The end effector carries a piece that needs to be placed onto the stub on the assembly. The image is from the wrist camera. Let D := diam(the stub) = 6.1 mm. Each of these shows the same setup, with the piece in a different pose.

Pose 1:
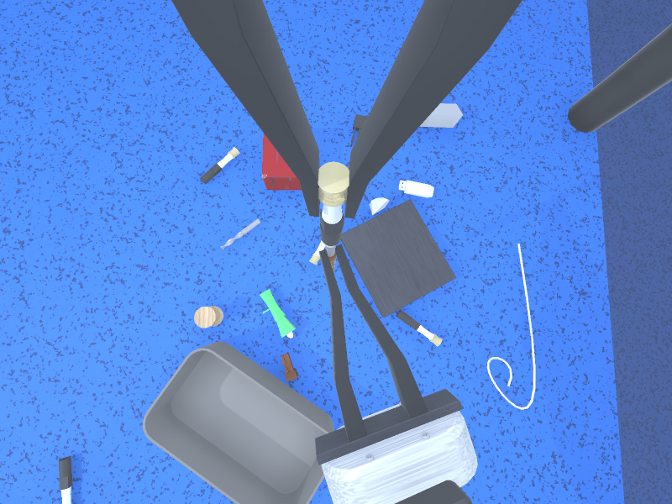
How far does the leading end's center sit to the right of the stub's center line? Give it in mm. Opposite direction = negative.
0.1
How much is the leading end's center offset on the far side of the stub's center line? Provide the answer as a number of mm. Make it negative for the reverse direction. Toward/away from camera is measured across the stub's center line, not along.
-0.2
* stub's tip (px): [330, 242]

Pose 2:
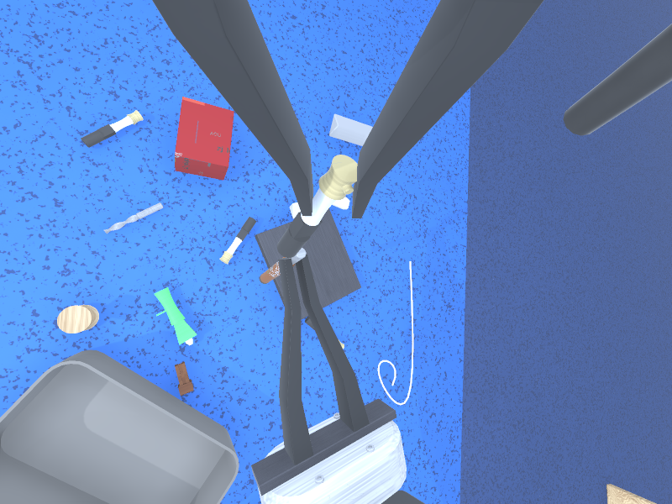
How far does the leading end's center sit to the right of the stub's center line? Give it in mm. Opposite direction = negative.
-8.8
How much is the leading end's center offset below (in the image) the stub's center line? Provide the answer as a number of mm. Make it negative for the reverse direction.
-0.6
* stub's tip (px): [301, 252]

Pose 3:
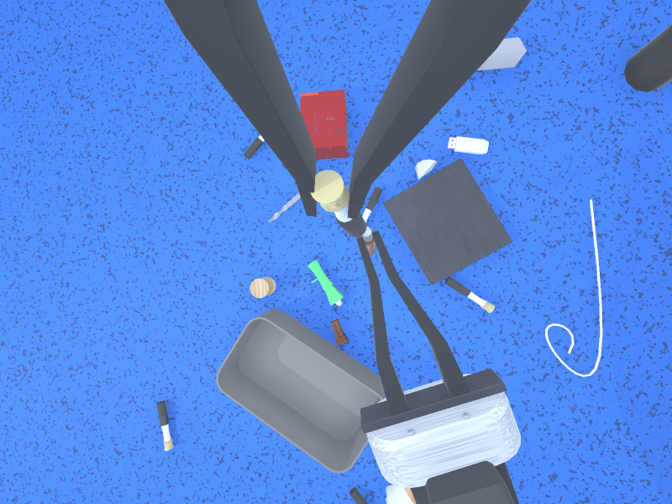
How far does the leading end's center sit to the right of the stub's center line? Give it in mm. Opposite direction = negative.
-5.0
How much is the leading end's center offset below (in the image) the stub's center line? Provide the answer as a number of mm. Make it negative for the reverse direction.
-0.4
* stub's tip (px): [366, 231]
